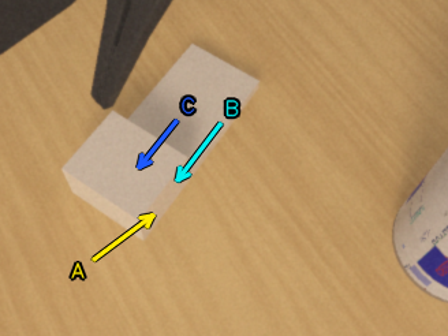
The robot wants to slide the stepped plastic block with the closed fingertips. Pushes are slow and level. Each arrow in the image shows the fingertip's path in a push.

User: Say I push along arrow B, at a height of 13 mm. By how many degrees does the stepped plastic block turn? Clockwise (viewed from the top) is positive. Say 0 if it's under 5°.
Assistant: 9

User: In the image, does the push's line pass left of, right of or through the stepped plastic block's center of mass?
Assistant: Right of it

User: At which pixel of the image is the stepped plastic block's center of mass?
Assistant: (149, 152)

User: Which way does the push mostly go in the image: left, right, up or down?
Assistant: down
